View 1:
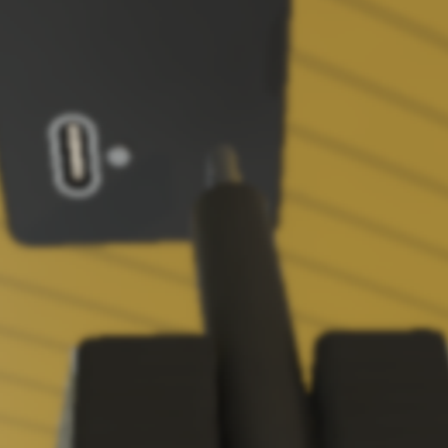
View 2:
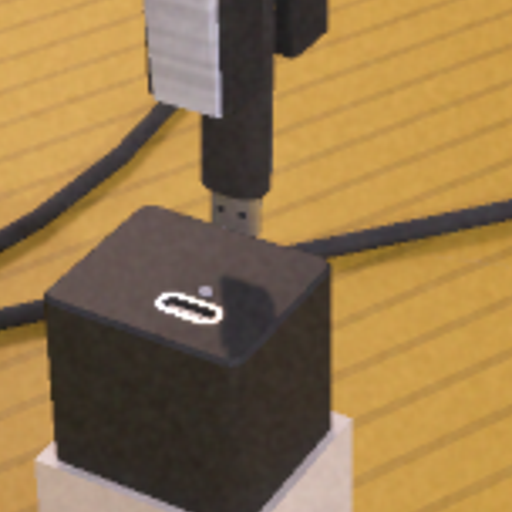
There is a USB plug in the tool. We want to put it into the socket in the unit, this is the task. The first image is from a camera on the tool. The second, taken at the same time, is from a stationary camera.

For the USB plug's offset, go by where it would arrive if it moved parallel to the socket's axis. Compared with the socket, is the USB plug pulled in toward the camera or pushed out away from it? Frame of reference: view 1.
Pulled in
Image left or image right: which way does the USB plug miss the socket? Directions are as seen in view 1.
Image right
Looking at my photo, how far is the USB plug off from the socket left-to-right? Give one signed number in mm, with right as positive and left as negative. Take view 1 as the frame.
+14.3 mm
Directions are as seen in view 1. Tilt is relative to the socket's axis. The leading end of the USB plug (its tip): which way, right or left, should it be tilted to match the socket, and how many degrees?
Right, 4°
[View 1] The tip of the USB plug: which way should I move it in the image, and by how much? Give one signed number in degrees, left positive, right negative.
-4°
